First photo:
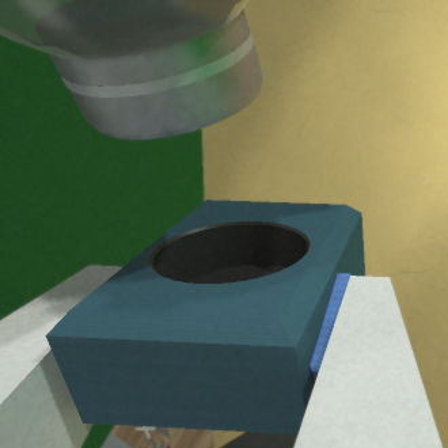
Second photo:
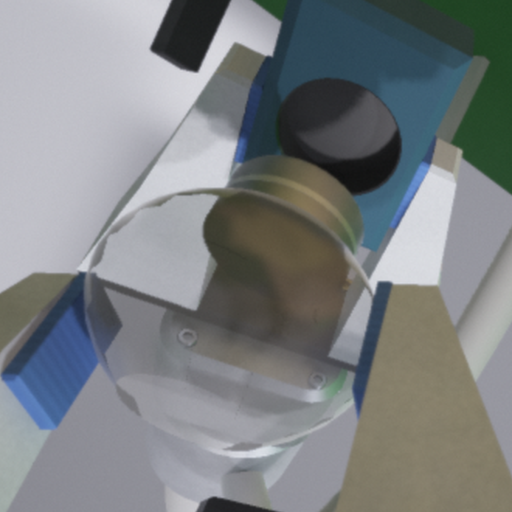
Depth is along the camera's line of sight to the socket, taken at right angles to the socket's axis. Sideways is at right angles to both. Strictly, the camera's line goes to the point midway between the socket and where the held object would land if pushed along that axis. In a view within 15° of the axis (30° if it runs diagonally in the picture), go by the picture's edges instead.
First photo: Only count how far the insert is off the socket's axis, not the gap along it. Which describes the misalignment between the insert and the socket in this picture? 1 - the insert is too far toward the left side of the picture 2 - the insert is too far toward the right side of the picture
1

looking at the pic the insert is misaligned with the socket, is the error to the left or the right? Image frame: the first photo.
to the left

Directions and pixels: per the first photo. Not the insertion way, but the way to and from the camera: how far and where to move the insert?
0.9 mm farther from the camera

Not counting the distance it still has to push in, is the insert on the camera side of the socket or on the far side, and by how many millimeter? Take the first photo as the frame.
On the camera side, 0.9 mm.

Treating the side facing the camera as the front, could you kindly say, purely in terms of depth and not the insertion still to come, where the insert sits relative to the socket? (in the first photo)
In front of it

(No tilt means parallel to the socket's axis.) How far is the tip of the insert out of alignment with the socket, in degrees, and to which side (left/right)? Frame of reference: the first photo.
10.6 degrees, right

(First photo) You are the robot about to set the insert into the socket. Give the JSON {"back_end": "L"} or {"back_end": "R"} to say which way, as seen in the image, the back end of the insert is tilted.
{"back_end": "L"}

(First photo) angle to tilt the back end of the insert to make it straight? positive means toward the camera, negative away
-10.8°
